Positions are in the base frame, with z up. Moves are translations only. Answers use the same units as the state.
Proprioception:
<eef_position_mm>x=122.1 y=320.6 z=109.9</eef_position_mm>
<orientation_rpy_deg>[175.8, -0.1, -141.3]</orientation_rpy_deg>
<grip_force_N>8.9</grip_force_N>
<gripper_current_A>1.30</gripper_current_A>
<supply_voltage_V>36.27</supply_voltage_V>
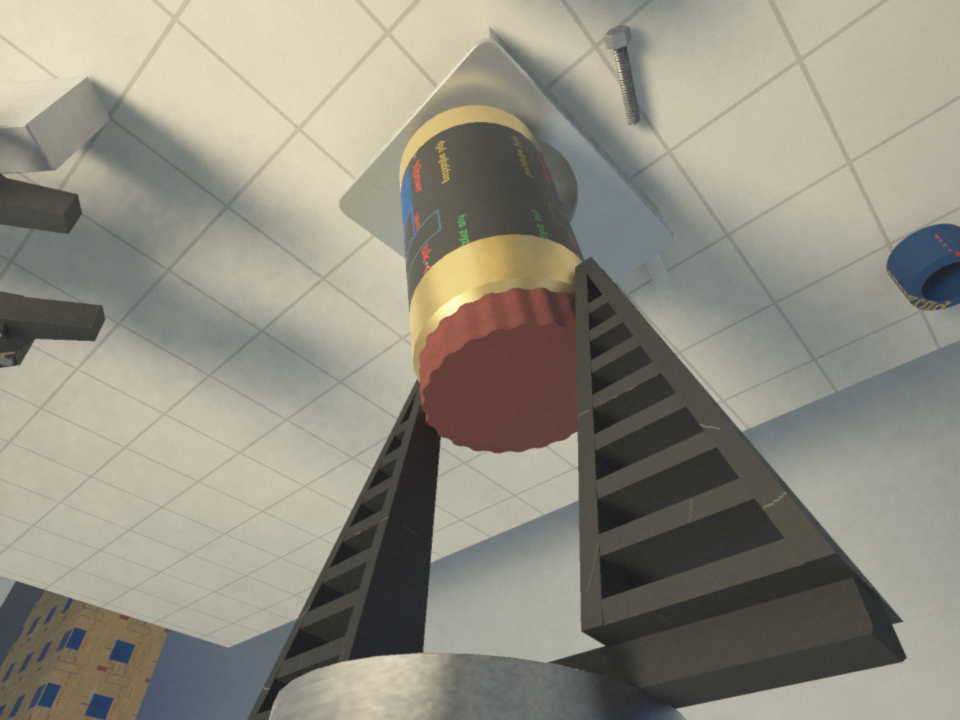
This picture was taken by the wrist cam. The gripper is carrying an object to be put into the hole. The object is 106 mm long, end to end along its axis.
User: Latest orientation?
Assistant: [175.8, -0.1, -141.3]
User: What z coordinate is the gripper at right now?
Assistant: 109.9
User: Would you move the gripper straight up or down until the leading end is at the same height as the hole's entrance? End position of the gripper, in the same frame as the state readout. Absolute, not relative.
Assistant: x=122.1 y=320.6 z=103.3
